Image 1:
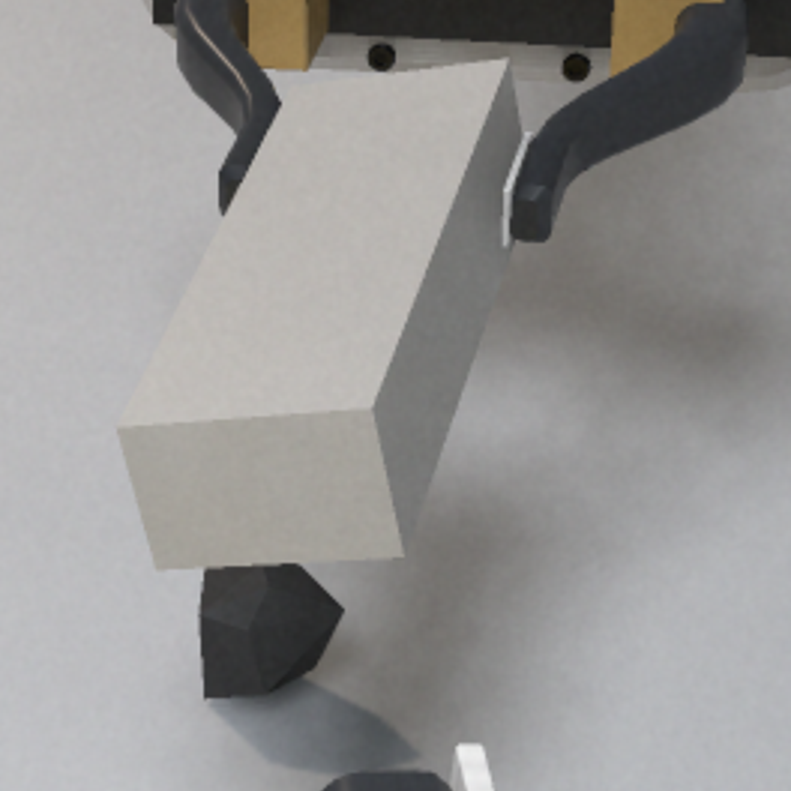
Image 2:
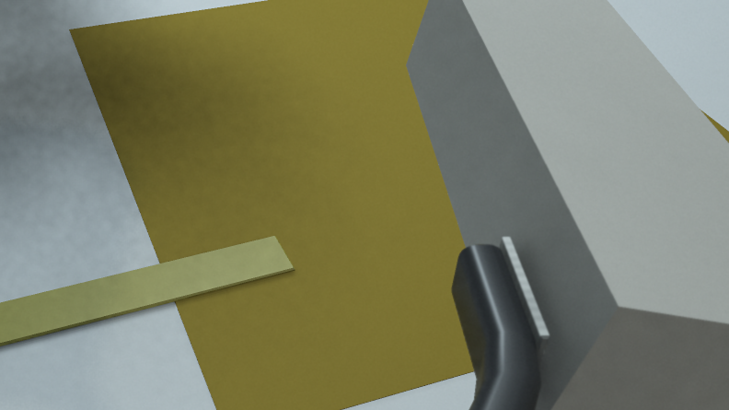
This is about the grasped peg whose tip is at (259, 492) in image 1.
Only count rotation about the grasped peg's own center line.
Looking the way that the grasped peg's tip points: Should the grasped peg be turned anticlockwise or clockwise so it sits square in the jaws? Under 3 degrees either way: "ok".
anticlockwise

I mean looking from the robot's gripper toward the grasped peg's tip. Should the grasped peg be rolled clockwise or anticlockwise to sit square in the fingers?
anticlockwise

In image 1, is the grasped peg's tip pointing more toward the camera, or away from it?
toward
